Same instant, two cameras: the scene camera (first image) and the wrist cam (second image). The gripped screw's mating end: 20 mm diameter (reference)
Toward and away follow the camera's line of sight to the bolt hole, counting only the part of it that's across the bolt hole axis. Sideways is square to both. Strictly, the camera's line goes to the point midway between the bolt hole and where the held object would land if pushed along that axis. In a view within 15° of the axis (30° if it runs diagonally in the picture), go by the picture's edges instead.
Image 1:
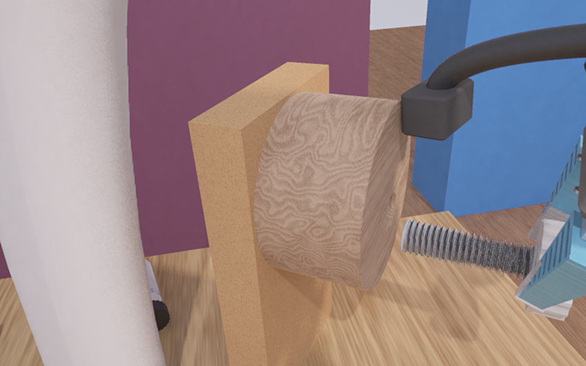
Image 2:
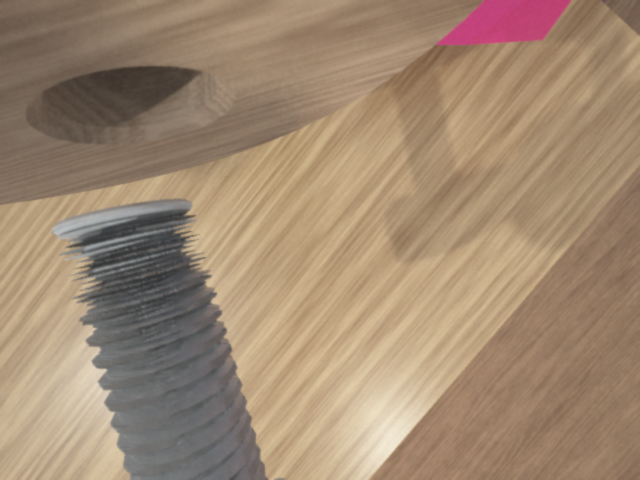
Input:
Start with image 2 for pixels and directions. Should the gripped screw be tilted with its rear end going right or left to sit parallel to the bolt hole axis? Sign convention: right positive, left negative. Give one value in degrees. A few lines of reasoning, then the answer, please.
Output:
Tip at [127, 212]
30 mm back along its center line: [178, 392]
If it were straight, that would be at [185, 390]
The difference has a component of 7.1 px left
At about 6.96 px/mm, that's 7.1 / 6.96 = 1.0 mm
Its rear end leans asin(1.0 / 30) = 2° that way, so its tip points right
Final answer: 2
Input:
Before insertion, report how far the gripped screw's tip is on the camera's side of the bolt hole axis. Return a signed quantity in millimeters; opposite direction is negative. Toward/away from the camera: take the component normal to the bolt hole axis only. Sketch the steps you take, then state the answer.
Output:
Image 2: tip at [127, 212], bolt hole at [143, 113]
Image 1: tip at [404, 235], bolt hole at [390, 212]
Let g be the gap along the axis, d the offset away from image 2's camera, and s the offset to the right in image 2
s ≈ -6.0 mm
In image 2 it looks 13.7 mm out along the axis: 0.94 g + 0.35 d + 0.02 s = 13.7
In image 1 it looks 11.1 mm across the axis (down is positive): 0.99 d - 0.15 s = 11.1
Solving: g = 10.9 mm, d = 10.3 mm
Final answer: -10.3
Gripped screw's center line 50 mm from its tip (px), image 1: [499, 256]
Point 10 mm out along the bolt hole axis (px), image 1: [407, 216]
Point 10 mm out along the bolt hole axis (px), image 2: [166, 186]
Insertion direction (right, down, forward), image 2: [-0.27, -0.96, -0.08]
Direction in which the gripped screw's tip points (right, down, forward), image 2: [-0.23, -0.97, -0.08]
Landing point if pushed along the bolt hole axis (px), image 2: [104, 143]
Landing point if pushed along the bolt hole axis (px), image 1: [385, 231]
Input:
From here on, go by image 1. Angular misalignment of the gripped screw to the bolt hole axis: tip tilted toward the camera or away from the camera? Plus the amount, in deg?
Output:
Away, 2 degrees
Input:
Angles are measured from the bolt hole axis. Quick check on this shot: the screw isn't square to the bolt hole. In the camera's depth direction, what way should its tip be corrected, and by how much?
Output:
Toward the camera, 2°
